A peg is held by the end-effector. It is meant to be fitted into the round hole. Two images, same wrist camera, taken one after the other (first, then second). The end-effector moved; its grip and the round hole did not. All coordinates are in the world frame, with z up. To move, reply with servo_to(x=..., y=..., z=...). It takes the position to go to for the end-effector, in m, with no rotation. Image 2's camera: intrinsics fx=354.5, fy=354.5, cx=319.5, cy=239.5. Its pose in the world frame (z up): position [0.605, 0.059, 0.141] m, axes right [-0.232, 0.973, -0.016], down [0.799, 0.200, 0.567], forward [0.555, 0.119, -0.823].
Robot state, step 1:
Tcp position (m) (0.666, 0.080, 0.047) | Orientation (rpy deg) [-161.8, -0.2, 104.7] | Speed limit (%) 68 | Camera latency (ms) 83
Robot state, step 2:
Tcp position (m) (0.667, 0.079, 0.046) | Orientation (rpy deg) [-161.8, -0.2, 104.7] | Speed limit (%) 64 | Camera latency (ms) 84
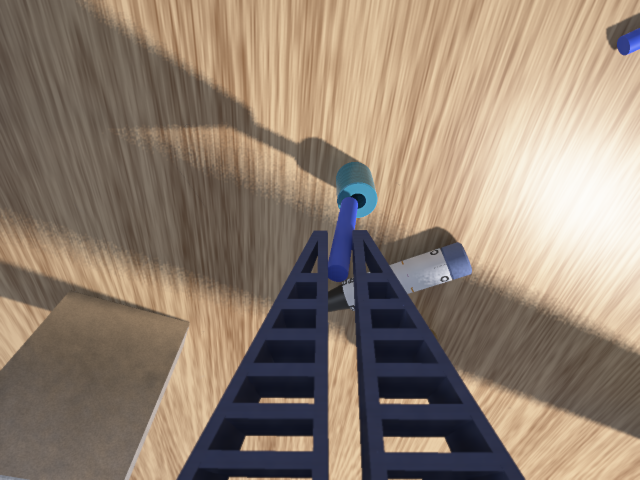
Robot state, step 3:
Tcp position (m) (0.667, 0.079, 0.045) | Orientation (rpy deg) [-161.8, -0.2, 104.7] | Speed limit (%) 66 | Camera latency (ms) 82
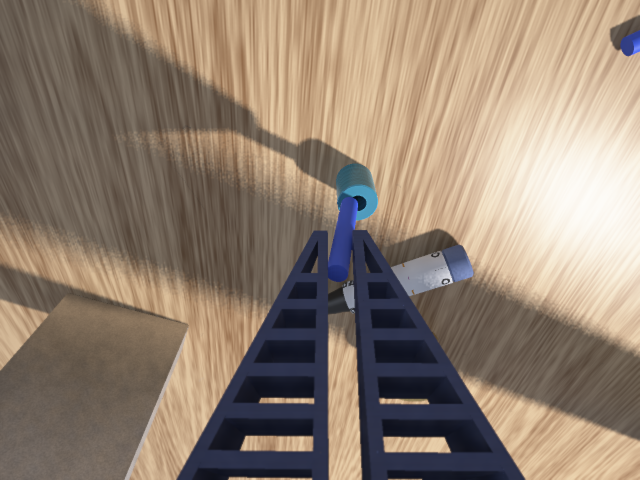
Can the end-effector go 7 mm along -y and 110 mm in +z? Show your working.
Now at (0.667, 0.079, 0.045)
Move by (0.000, -0.007, 0.110)
x: 0.667 + 0.000 = 0.667
y: 0.079 - 0.007 = 0.072
z: 0.045 + 0.110 = 0.155
Answer: servo_to(x=0.667, y=0.072, z=0.155)
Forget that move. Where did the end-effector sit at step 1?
(0.666, 0.080, 0.047)
